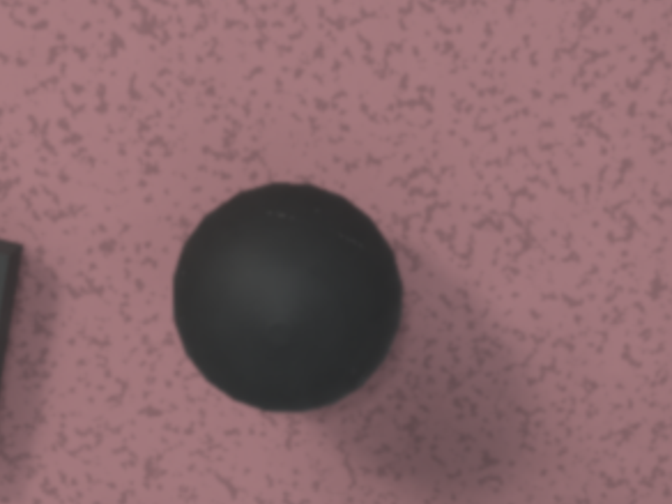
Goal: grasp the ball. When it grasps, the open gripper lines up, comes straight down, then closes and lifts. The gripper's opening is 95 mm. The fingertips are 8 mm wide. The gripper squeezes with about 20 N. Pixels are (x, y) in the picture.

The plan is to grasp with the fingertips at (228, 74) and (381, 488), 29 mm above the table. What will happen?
It's held firmly, and lifts cleanly.
